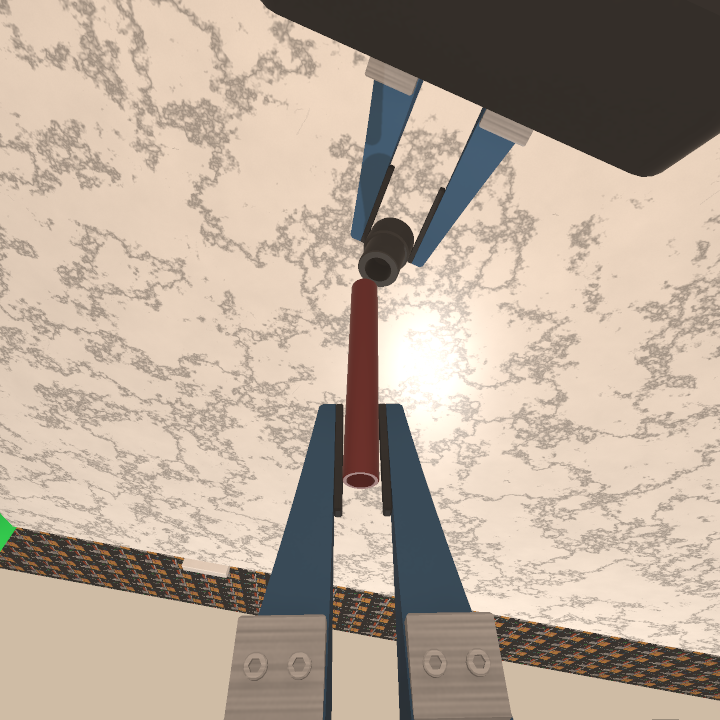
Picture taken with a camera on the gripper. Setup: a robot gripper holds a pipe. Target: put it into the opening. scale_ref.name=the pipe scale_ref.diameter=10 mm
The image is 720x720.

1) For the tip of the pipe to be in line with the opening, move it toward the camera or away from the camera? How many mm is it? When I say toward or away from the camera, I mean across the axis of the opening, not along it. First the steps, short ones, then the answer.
Tip at (364, 288), opening at (377, 269)
Gap along the axis ≈ 12.8 mm
Pushed straight in, it lands at (372, 271)
Its miss has a component of 3.6 px away from the camera
Scale that way ≈ 2.09 px/mm
Offset = 3.6 / 2.09 = 1.7 mm
So: toward, 1.7 mm
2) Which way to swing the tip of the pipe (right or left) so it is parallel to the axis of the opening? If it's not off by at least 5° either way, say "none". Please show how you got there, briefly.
Tip at (364, 288)
50 mm back along its center line: (362, 392)
If it were straight, that would be at (322, 379)
The difference has a component of 41.8 px right
At about 3.23 px/mm, that's 41.8 / 3.23 = 12.9 mm
Its tail end leans asin(12.9 / 50) = 15° that way, so its tip points left
So: right
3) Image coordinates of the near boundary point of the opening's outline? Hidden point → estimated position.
(382, 259)
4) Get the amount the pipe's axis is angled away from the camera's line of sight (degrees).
40°
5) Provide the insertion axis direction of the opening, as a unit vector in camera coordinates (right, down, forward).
[0.26, -0.66, 0.70]
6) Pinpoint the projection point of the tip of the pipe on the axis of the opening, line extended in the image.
(369, 287)
